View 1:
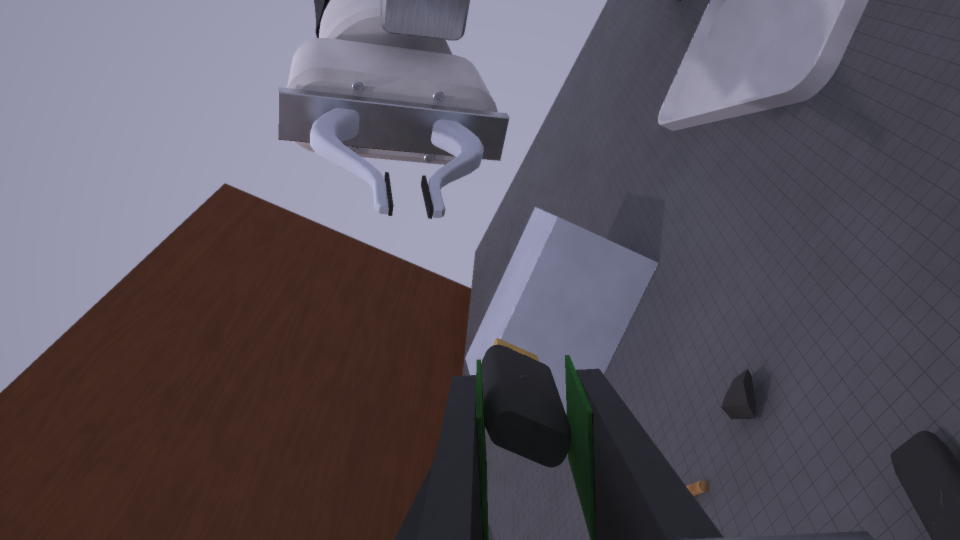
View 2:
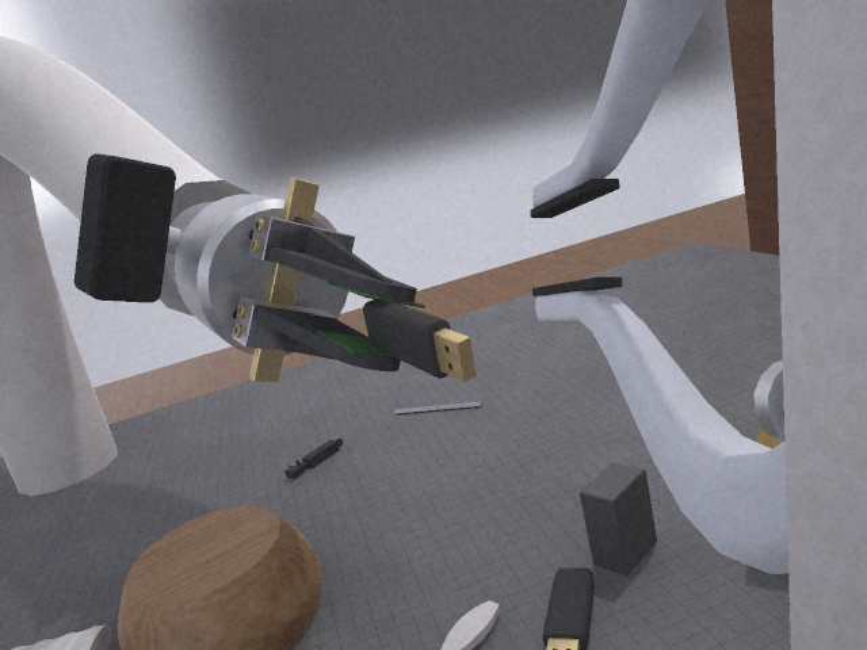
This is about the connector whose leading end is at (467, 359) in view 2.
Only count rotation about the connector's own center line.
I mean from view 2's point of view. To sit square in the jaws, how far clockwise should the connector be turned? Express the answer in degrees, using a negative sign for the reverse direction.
28
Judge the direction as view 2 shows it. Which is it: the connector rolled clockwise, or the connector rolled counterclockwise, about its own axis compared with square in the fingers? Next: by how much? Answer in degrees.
Counterclockwise, 28 deg
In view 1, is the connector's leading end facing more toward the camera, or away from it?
Away
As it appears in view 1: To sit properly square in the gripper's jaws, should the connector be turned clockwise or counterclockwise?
Counterclockwise
